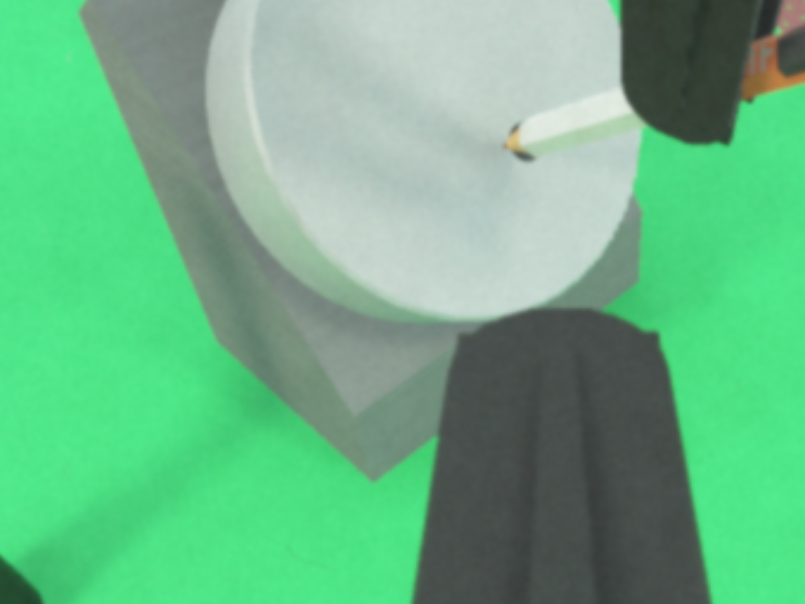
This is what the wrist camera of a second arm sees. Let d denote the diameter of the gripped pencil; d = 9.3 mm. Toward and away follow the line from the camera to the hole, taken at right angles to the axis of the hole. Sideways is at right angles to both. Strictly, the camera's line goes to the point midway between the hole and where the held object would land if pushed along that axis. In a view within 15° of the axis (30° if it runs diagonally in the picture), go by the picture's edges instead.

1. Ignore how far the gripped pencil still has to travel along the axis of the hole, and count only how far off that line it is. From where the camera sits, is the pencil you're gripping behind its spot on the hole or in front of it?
In front

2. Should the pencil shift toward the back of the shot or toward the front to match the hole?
Toward the back
